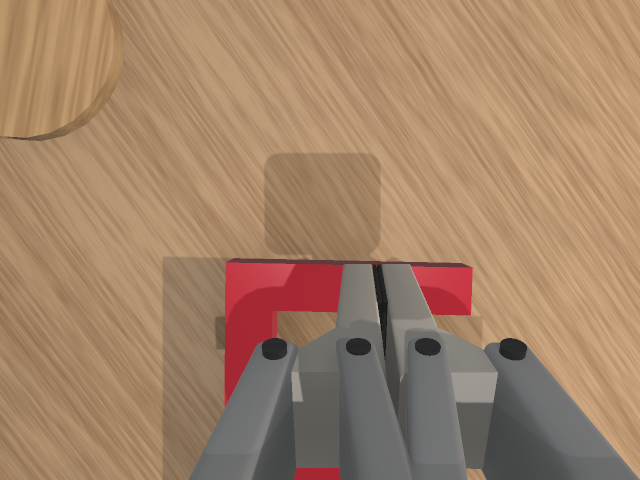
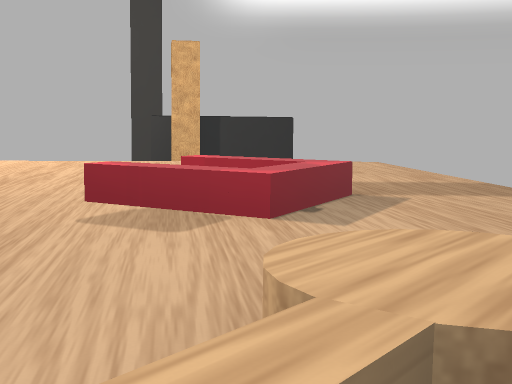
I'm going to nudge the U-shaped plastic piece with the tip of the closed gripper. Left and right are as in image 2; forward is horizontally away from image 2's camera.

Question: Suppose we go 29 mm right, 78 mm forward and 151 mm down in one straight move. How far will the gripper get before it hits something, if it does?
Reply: All the way
